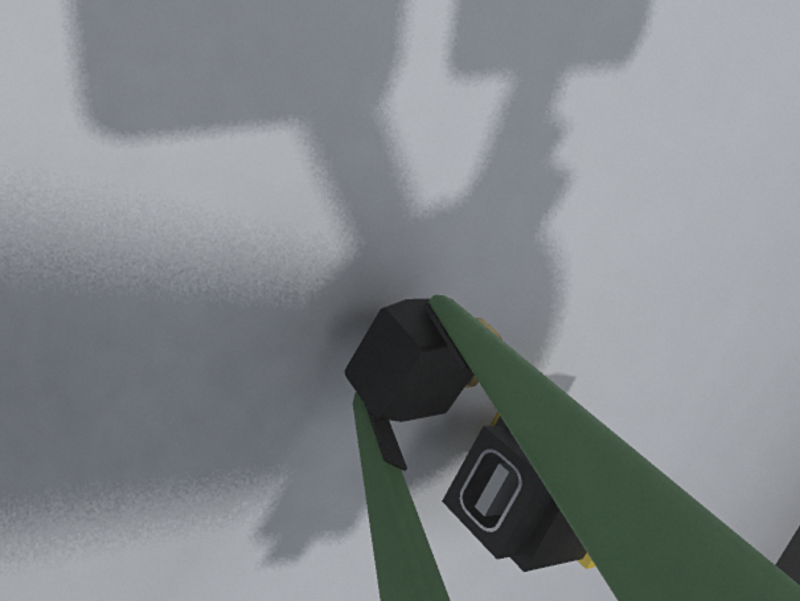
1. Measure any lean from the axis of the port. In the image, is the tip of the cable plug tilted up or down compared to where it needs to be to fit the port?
up

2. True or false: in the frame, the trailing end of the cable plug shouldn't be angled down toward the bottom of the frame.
True

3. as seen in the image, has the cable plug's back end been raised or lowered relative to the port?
it's been lowered.

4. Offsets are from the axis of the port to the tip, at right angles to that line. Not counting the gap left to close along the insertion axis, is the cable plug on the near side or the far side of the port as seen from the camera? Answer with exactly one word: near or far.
near

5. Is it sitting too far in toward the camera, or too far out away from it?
Too far in toward the camera

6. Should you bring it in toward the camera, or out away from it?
Out away from it

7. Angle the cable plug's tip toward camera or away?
away

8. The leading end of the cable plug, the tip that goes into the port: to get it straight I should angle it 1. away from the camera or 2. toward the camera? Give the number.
1

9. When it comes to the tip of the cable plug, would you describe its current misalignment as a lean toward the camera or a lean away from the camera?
Toward

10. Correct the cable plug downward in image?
Yes

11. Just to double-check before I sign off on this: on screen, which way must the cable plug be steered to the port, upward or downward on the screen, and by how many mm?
Downward, 25 mm

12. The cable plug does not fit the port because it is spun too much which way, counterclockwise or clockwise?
clockwise

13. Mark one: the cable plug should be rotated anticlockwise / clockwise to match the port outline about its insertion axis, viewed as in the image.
anticlockwise

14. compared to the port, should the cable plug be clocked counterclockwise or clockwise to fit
counterclockwise
